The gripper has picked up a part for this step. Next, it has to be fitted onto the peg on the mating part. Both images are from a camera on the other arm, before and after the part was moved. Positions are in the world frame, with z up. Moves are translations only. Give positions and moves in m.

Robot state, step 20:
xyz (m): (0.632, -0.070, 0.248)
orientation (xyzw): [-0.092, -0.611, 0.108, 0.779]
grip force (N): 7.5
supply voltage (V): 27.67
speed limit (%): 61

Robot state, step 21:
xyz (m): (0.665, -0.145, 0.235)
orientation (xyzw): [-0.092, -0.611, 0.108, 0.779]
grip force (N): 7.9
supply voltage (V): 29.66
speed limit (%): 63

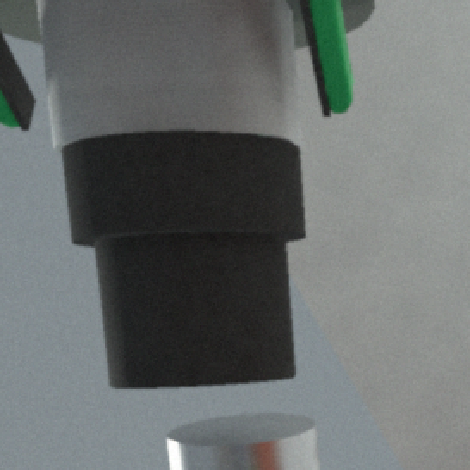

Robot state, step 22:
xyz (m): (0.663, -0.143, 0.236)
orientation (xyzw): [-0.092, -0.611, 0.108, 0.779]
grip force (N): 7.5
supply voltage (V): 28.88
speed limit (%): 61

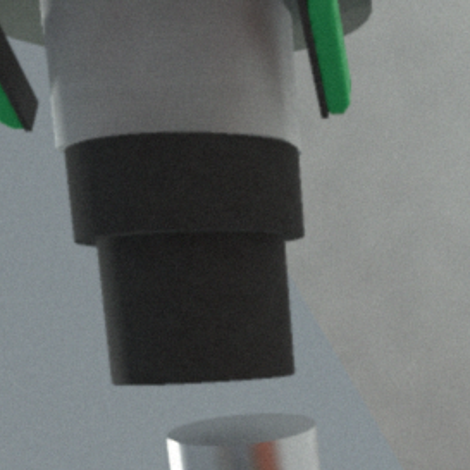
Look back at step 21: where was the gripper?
(0.665, -0.145, 0.235)
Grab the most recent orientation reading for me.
[-0.092, -0.611, 0.108, 0.779]
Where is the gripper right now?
(0.663, -0.143, 0.236)
